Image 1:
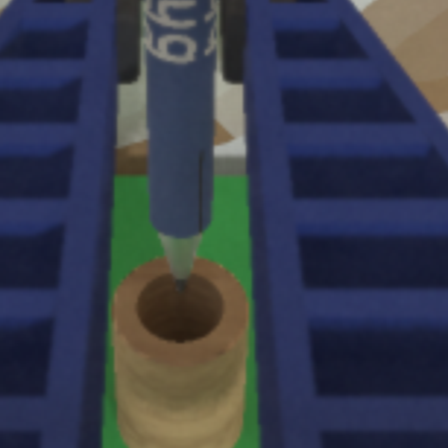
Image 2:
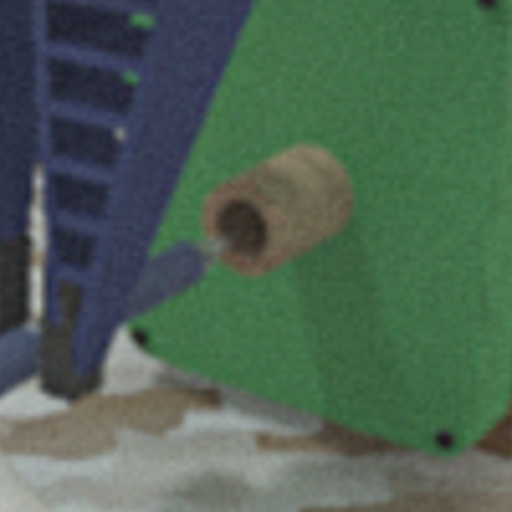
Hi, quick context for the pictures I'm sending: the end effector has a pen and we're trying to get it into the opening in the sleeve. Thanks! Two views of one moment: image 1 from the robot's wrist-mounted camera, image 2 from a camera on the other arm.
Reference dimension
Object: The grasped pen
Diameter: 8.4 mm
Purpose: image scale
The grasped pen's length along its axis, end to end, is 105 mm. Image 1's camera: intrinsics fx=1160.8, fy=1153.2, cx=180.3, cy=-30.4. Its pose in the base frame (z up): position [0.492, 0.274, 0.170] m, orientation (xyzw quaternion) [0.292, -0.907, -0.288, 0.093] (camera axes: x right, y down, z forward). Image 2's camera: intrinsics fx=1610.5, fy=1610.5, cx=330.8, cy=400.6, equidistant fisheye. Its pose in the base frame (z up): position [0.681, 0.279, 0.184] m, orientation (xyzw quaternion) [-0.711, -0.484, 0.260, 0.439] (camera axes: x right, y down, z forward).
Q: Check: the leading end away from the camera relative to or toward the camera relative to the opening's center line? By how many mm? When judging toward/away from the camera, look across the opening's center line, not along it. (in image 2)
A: 0 mm
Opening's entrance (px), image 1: [180, 306]
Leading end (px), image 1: [180, 290]
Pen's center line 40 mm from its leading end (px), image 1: [180, 73]
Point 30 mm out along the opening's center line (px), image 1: [180, 152]
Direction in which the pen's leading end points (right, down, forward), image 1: [0.00, 0.82, 0.57]
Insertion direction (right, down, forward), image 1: [0.00, 0.82, 0.58]
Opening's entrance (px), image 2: [242, 229]
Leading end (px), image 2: [234, 236]
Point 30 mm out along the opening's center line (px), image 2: [148, 280]
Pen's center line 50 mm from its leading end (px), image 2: [68, 329]
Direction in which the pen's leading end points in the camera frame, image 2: [0.51, -0.39, 0.76]
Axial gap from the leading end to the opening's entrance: 3 mm
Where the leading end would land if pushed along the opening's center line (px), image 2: [241, 232]
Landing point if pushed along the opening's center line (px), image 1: [180, 302]
